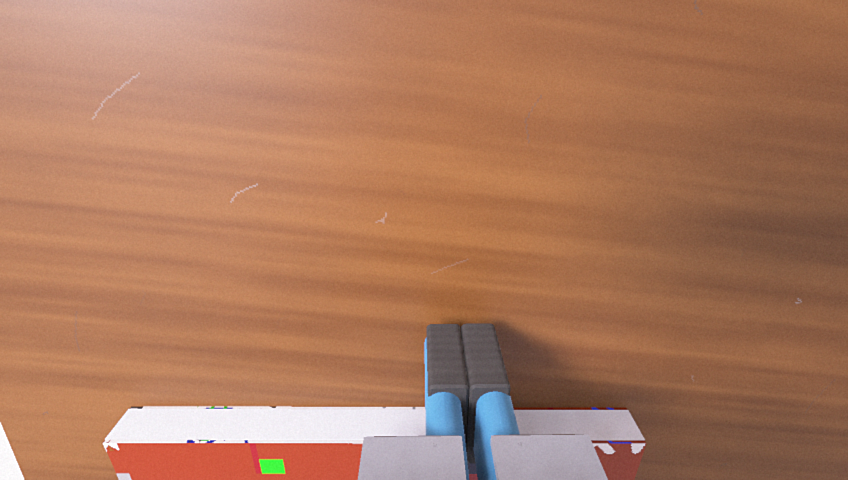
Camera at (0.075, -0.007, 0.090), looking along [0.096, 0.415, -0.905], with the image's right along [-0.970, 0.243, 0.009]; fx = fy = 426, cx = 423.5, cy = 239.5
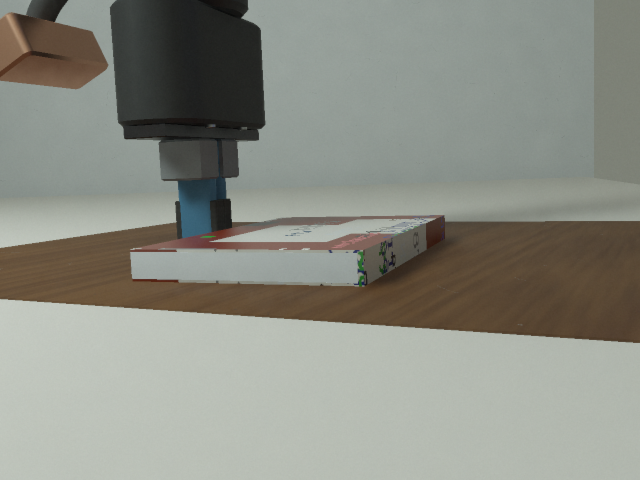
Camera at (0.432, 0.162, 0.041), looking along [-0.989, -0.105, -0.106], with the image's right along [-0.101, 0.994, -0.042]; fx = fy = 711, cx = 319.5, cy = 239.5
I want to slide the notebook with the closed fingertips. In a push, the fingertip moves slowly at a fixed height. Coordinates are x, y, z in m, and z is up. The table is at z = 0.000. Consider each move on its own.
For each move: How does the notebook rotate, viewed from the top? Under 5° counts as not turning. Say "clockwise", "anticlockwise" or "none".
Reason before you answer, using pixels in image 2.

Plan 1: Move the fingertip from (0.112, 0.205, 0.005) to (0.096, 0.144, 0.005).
Center of mass: (312, 243)
Path: (493, 238) to (358, 238)
Looking along the push, its line passes 0.029 m right of the center of mass.
Pushing on the right turns it counterclockwise.
Answer: anticlockwise

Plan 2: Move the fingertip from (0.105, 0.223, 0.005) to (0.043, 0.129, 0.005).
Center of mass: (312, 243)
Path: (531, 235) to (336, 229)
Looking along the push, its line passes 0.068 m right of the center of mass.
Pushing on the right turns it counterclockwise.
Answer: anticlockwise

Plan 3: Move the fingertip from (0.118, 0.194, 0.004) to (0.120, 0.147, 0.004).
Center of mass: (312, 243)
Path: (470, 241) to (361, 245)
The line of the push goes through the center of mass.
That leaves almost no lever to turn it.
Answer: none
